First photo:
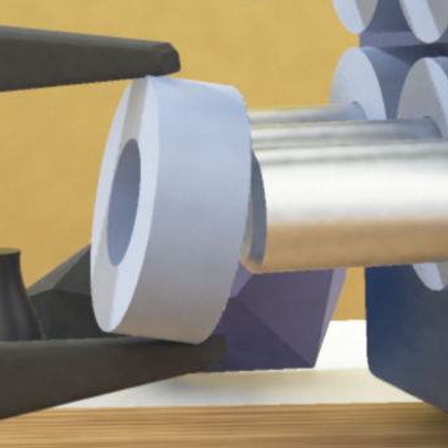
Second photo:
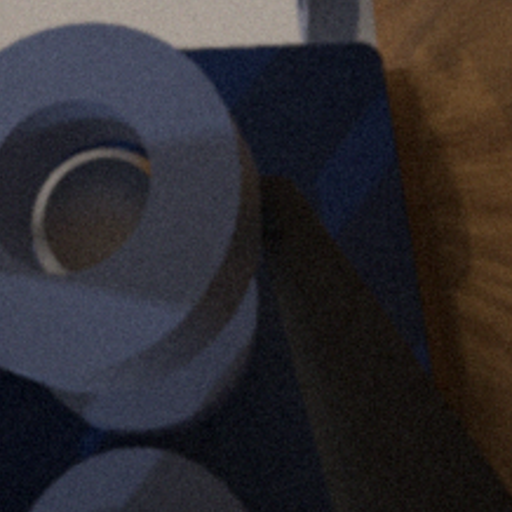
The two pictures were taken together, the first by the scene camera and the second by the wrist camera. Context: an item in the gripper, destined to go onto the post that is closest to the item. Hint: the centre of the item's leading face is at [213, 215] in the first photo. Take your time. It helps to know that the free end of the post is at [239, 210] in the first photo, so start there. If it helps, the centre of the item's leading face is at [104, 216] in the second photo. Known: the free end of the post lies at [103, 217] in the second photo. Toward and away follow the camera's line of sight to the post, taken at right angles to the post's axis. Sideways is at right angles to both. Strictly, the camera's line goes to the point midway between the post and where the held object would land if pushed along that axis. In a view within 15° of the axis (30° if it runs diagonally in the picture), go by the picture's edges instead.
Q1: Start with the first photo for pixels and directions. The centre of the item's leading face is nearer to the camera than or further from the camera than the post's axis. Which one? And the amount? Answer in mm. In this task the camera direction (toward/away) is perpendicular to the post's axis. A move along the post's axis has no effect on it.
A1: 1.2 mm further
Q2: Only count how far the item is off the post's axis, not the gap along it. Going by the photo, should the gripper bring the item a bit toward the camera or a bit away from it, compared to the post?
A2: A bit toward the camera, 1.2 mm.
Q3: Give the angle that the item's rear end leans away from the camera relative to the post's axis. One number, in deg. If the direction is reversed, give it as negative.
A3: -1
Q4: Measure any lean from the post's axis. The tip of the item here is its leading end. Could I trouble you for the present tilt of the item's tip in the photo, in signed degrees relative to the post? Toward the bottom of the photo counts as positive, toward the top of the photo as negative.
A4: +11°
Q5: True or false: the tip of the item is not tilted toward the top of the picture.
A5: True
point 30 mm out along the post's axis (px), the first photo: [73, 219]
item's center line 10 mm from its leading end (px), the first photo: [159, 207]
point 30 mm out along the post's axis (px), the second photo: [75, 147]
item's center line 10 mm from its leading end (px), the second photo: [82, 197]
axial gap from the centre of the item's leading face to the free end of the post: 4.4 mm
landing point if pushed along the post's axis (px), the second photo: [108, 225]
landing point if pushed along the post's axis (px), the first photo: [237, 213]
